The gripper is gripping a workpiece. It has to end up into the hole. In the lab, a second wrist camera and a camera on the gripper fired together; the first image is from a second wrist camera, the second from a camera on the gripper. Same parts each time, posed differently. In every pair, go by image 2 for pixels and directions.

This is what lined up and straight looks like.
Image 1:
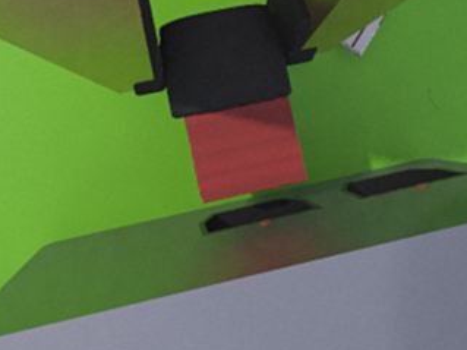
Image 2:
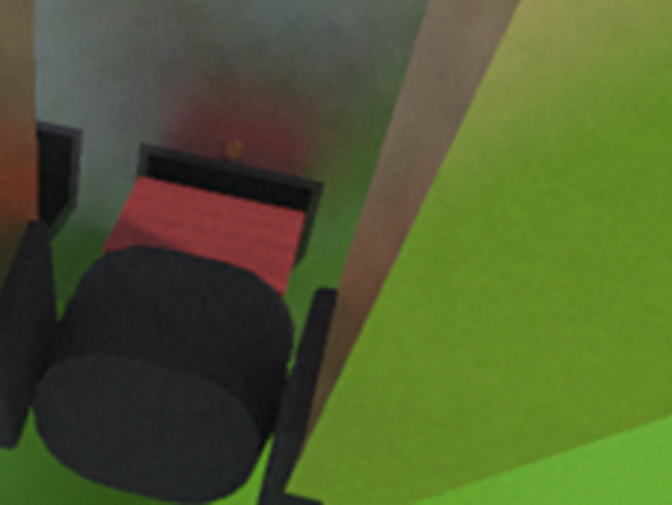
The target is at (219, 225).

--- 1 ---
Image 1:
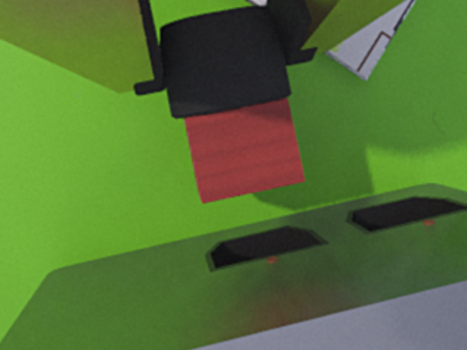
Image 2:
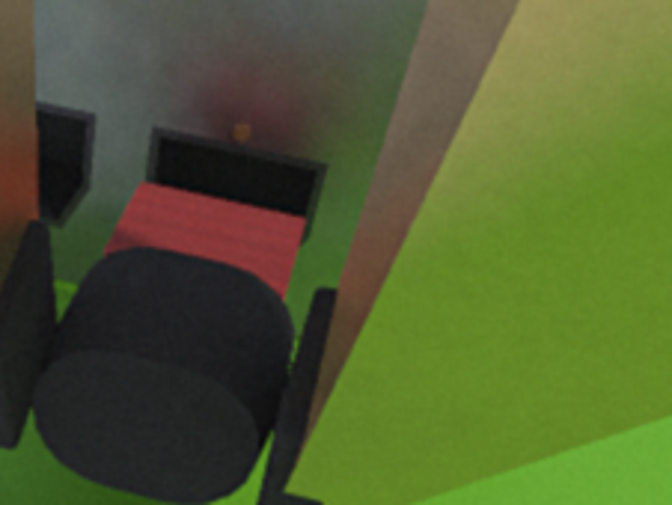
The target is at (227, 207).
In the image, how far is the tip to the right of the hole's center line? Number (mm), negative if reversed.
+0.2
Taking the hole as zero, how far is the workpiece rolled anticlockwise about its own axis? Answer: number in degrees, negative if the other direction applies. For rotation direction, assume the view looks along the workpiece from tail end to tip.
0
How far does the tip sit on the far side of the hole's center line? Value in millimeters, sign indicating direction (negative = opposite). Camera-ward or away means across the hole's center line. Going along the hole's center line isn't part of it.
0.0

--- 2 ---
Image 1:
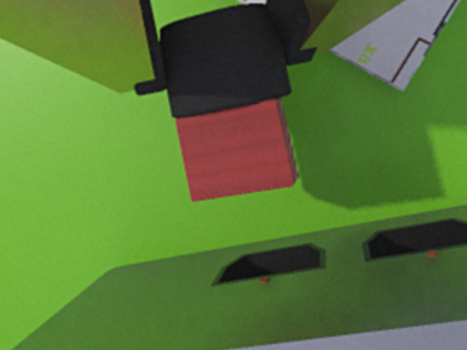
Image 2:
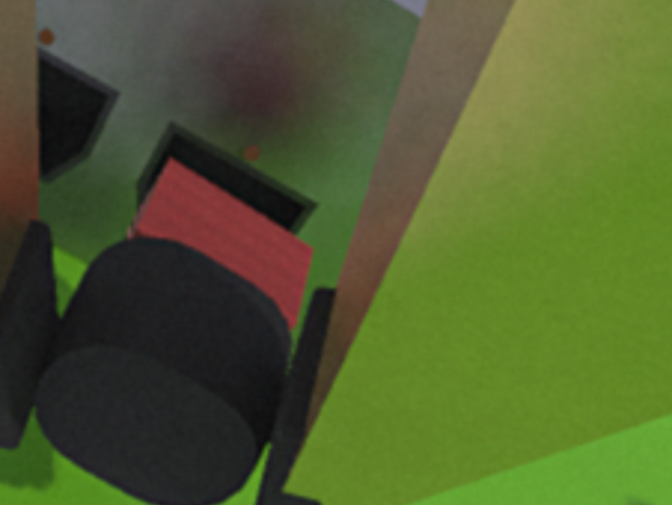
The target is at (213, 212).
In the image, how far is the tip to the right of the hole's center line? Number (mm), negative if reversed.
+1.0
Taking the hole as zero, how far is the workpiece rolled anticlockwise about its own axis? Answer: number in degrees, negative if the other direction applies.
-2
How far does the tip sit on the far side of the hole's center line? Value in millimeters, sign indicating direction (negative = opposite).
-5.6

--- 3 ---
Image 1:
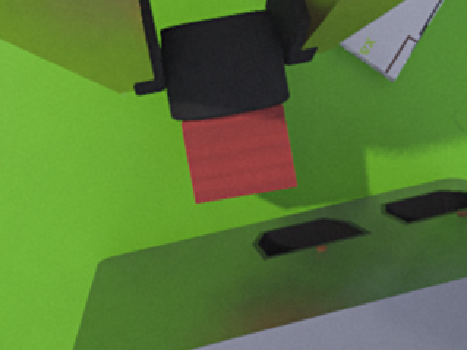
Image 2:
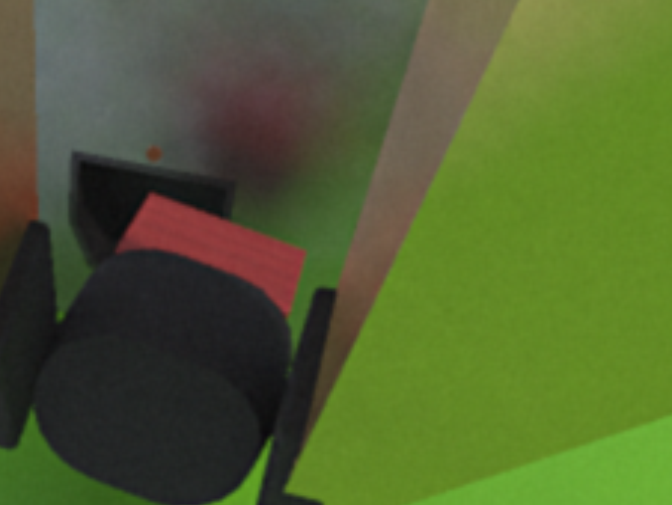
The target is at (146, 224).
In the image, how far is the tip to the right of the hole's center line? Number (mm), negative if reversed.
+10.0
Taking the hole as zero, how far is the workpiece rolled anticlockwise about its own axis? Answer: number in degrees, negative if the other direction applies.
-10
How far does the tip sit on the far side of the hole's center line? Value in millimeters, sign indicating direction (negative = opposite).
-5.5
